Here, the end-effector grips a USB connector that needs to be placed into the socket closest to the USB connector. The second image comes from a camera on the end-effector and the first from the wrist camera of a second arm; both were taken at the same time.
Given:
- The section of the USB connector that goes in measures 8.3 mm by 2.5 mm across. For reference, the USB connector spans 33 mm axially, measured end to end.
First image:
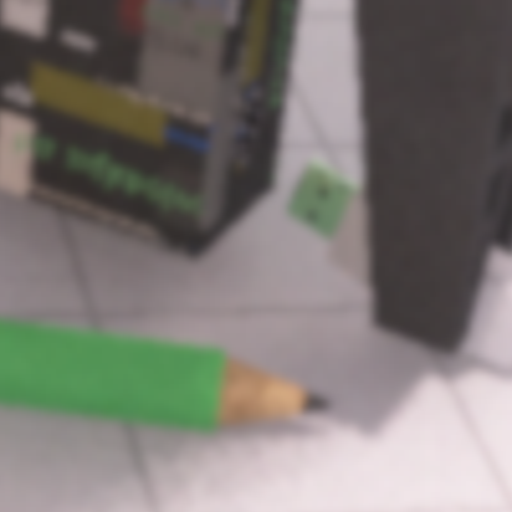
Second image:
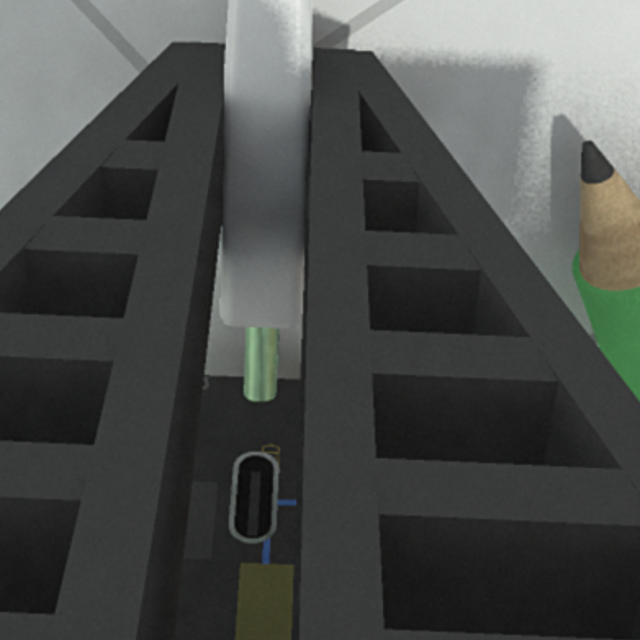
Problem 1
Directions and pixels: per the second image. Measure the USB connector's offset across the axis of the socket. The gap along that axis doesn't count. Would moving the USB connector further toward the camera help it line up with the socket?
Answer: Yes
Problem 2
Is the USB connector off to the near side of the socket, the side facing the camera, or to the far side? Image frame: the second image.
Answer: far
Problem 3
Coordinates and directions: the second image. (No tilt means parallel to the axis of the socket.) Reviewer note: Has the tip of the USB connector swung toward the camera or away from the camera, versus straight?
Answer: The tip has swung 15° toward the camera.
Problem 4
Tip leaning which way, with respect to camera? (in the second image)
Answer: Toward the camera.
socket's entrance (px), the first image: [249, 126]
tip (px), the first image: [298, 185]
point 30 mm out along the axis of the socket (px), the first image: [481, 206]
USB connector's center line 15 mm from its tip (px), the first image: [405, 252]
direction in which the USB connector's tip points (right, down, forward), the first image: [-0.83, -0.50, 0.27]
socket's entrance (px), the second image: [254, 495]
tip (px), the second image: [261, 378]
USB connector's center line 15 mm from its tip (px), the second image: [266, 202]
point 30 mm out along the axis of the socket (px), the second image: [265, 182]
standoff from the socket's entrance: 0.74 cm
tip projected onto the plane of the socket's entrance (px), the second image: [259, 445]
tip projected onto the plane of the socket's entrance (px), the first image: [243, 166]
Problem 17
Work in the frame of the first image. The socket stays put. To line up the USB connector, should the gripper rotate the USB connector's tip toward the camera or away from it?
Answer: Rotate the tip 8° away from the camera.
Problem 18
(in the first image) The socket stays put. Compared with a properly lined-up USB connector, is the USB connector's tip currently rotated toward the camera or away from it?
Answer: The tip is rotated 8° toward the camera.
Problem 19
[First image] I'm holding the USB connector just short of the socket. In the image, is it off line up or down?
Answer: down
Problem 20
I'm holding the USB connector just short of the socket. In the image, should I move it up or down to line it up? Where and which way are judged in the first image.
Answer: up
